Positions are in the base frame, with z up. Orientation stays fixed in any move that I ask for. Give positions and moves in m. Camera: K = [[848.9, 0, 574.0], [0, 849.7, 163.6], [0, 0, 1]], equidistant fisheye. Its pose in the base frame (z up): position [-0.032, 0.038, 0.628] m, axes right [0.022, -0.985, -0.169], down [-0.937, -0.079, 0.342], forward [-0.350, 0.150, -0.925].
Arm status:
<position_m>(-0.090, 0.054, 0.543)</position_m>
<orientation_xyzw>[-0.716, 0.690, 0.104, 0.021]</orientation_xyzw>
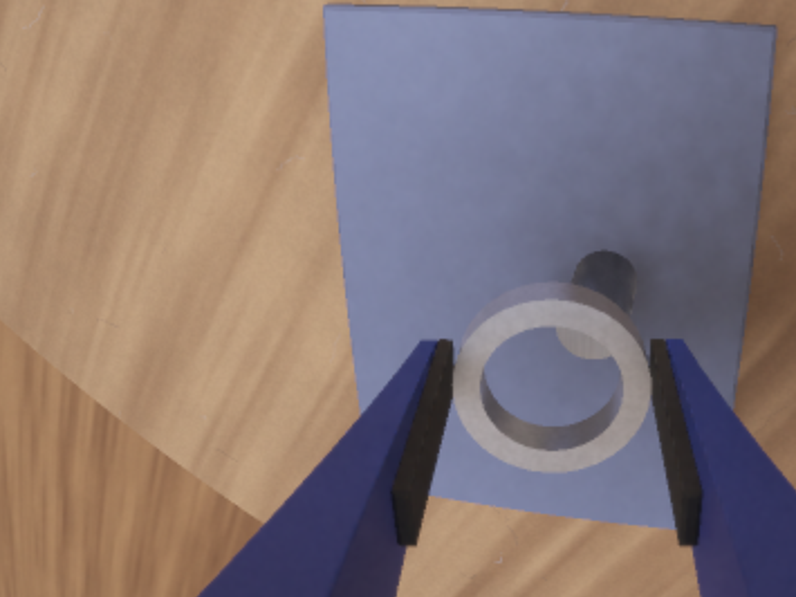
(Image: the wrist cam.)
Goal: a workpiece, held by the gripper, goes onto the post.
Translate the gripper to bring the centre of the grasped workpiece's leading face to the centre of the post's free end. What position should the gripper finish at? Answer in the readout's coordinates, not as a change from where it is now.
(-0.091, 0.051, 0.531)
